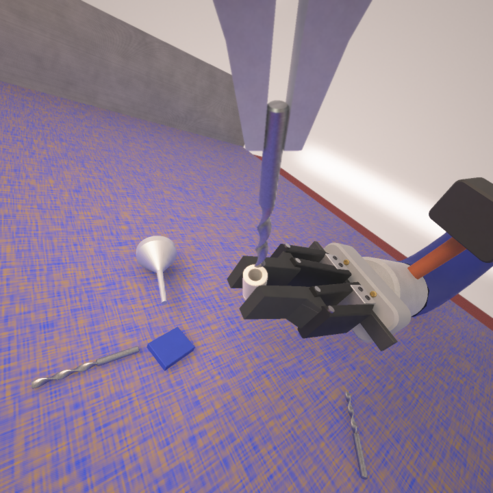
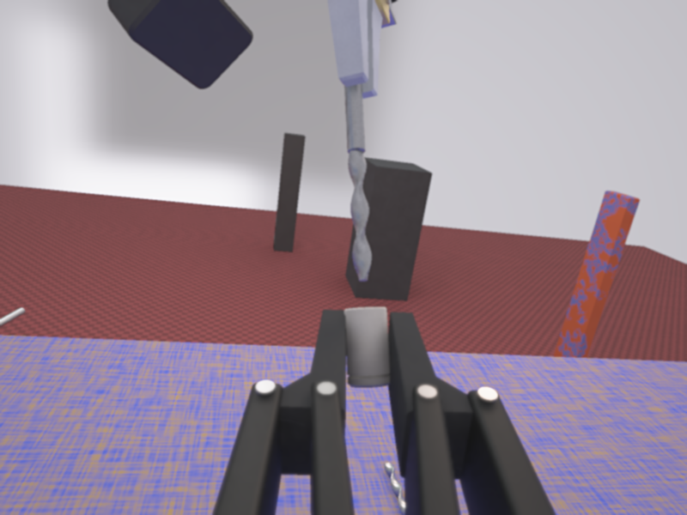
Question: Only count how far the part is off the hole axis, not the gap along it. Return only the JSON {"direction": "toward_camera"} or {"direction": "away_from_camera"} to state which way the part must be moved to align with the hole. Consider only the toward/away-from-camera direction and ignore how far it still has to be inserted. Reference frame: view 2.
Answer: {"direction": "away_from_camera"}
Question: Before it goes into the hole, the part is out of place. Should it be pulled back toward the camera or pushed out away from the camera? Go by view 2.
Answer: Pushed out
